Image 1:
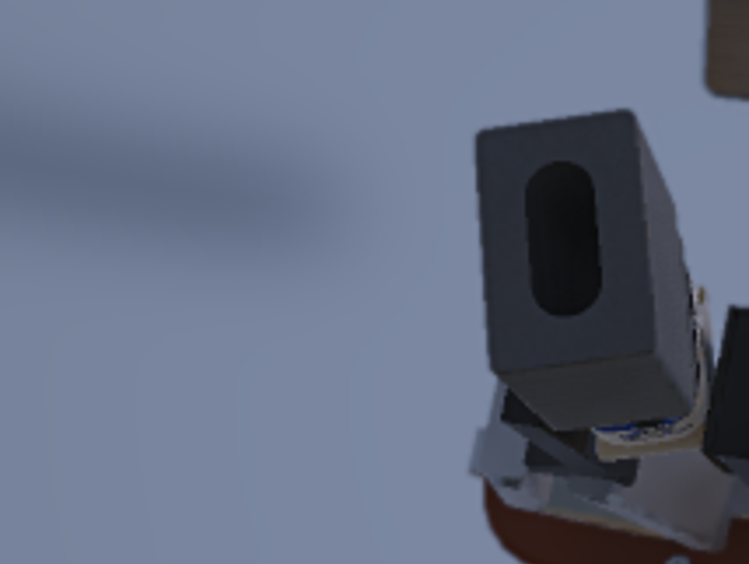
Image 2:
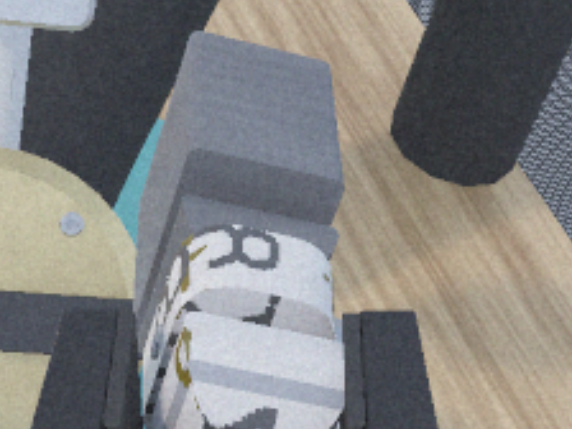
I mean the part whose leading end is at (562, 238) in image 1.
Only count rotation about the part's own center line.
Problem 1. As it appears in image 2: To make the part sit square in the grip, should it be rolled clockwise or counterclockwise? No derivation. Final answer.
counterclockwise
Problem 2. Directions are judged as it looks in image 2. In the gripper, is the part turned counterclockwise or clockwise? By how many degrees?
17 degrees clockwise
